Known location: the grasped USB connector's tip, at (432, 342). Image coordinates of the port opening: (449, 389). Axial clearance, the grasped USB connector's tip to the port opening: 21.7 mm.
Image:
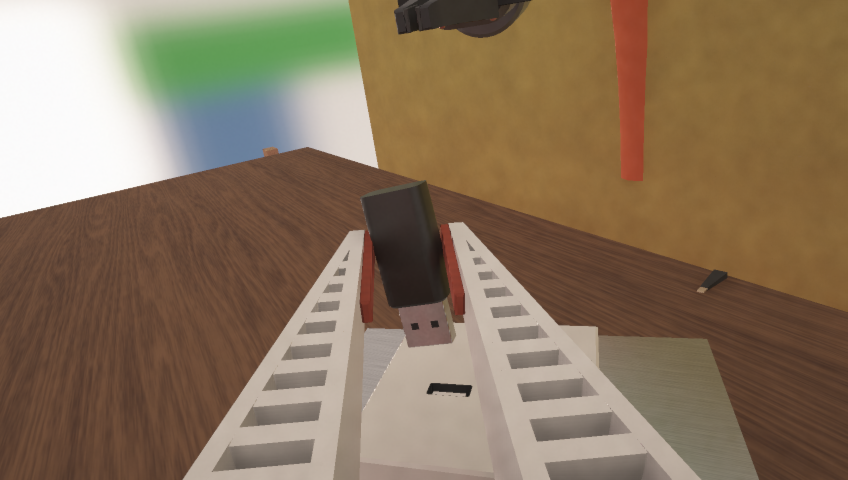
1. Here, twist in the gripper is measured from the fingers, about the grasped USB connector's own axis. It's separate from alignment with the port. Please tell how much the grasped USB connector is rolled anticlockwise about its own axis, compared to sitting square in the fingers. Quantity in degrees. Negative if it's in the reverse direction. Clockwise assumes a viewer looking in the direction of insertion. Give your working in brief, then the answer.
Across its tip, its midline runs from (410, 344) to (454, 339)
Square in the fingers, that would run from (409, 347) to (455, 336)
So it's rolled about 19° clockwise
Answer: -19

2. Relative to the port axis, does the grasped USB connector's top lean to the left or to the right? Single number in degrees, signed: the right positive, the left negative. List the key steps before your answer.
Tip at (432, 342)
30 mm back along its center line: (403, 229)
If it were straight, that would be at (415, 232)
The difference has a component of 11.0 px to the left
At about 4.19 px/mm, that's 11.0 / 4.19 = 2.6 mm
Its top leans asin(2.6 / 30) = 5° that way, so its tip points to the right
Answer: -5

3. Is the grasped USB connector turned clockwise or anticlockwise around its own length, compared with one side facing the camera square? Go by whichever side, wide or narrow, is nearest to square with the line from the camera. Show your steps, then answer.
Across its tip, its midline runs from (410, 344) to (454, 339)
Square to the camera, that would run from (409, 348) to (455, 336)
So it's rolled about 21° clockwise
Answer: clockwise

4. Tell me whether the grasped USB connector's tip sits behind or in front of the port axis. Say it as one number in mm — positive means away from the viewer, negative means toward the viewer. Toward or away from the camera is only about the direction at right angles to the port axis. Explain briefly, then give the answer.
Tip at (432, 342), port at (449, 389)
Gap along the axis ≈ 21.7 mm
Pushed straight in, it lands at (443, 410)
Its miss has a component of 19.6 px toward the viewer
Scale that way ≈ 2.34 px/mm
Offset = 19.6 / 2.34 = 8.4 mm
Answer: -8.4

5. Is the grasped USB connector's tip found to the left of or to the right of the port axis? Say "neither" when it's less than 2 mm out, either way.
left

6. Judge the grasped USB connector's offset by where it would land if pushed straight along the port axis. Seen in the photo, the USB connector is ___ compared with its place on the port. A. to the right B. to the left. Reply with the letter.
B

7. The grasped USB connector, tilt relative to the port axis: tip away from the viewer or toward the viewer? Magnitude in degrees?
9° toward
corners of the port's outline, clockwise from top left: (430, 382), (472, 385), (469, 397), (425, 394)
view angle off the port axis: 53°
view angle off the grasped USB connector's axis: 67°
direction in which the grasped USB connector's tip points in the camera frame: [0.24, 0.95, 0.21]
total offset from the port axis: 8.7 mm
